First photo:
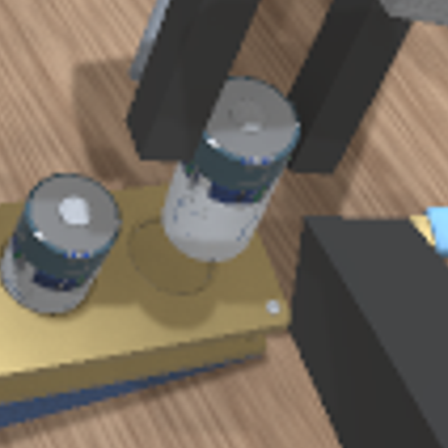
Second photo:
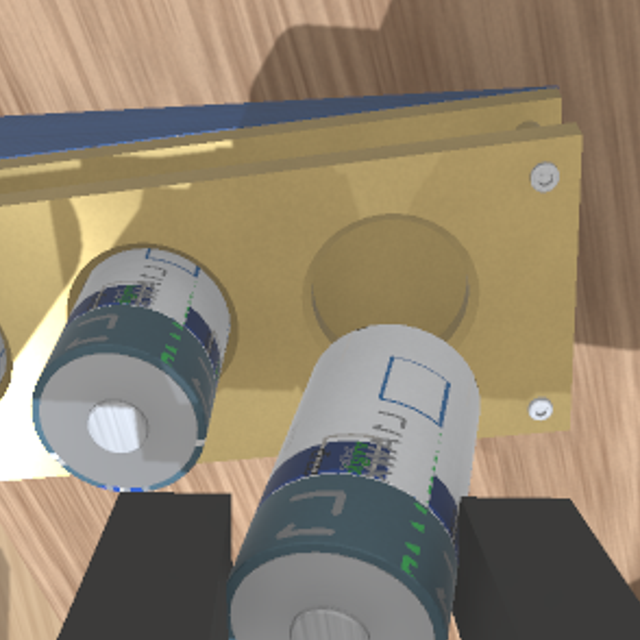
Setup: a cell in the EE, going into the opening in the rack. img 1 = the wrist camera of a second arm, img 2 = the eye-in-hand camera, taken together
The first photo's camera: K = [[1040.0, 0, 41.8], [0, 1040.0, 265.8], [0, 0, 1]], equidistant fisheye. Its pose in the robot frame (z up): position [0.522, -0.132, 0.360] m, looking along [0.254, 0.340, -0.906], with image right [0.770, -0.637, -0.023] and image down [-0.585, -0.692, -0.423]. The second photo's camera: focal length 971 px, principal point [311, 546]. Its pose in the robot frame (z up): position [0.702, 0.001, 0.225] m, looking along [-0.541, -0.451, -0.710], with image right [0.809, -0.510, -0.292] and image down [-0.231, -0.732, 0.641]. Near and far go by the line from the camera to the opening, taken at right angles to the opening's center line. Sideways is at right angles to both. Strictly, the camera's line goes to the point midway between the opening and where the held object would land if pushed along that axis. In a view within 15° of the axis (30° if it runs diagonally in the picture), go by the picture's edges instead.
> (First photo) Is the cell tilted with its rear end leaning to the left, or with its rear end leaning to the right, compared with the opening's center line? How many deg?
Left, 7.0°
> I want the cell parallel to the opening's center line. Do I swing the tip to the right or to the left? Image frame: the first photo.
Left
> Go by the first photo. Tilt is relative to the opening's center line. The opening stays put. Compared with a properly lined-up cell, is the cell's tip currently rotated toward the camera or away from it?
The tip is rotated 6.5° away from the camera.
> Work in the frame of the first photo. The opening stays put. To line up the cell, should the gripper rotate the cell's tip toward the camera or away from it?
Rotate the tip 6.5° toward the camera.
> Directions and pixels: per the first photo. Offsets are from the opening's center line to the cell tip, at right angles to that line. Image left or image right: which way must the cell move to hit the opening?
Image left
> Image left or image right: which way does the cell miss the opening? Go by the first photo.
Image right
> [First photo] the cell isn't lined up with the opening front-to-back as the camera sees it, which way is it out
forward, toward the camera
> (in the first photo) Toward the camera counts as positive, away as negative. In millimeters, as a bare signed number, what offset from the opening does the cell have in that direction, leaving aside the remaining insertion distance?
3
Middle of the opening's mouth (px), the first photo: [174, 251]
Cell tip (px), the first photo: [207, 221]
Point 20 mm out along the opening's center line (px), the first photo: [197, 217]
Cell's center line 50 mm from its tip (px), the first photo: [248, 117]
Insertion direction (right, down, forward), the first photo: [-0.23, 0.47, 0.85]
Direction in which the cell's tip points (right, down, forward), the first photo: [-0.06, 0.46, 0.89]
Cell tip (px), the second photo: [393, 401]
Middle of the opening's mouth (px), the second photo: [390, 300]
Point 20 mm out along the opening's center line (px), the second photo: [393, 359]
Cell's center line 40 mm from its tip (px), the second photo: [346, 575]
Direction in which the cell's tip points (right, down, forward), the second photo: [0.20, -0.63, 0.75]
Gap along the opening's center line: 25 mm
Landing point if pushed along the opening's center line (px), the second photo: [389, 324]
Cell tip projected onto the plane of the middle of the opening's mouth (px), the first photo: [177, 263]
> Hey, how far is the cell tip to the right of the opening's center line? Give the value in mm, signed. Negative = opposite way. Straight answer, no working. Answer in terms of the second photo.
0
